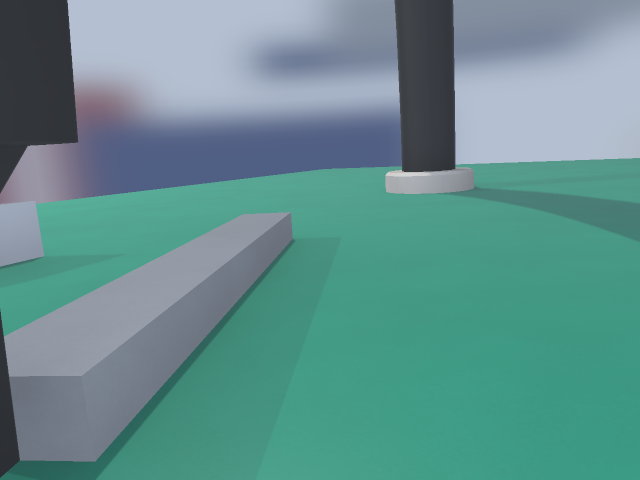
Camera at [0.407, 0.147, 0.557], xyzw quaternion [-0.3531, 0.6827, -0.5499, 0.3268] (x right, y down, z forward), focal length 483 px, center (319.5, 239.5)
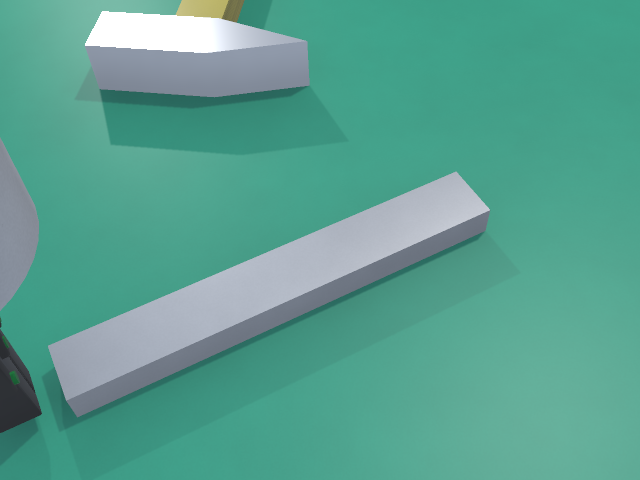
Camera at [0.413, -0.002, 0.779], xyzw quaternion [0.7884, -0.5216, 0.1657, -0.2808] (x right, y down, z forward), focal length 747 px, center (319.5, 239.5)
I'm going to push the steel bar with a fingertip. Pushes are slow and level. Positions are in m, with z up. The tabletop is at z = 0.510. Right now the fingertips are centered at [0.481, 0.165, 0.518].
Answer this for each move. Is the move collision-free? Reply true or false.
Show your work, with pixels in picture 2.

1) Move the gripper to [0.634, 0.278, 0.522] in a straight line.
Path of the gripper's tip: [14, 400] to [22, 79]
Height above the table: 0.008 m to 0.012 m
Nothing is in the way.
Answer: true
